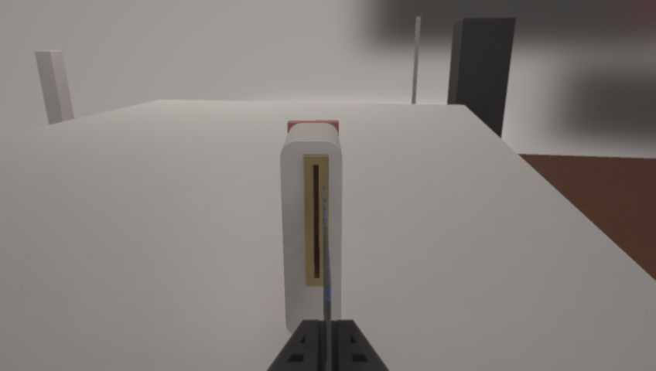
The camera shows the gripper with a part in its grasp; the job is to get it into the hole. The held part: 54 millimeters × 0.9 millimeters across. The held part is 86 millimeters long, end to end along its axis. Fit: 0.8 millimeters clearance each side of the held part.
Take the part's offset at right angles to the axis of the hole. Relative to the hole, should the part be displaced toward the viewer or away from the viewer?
Toward the viewer
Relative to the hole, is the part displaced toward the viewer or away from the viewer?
Away from the viewer
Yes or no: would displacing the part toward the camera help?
Yes
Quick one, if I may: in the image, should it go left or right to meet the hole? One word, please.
left
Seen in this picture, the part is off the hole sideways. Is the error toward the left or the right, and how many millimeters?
Toward the right, 3.5 mm
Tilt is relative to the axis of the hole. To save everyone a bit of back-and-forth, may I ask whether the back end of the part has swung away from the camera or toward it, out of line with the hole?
Toward
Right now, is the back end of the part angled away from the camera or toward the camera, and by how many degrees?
Toward the camera, 3 degrees
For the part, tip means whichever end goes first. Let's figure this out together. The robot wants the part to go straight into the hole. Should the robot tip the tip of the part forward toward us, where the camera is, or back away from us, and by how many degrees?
Forward toward us, 3 degrees.
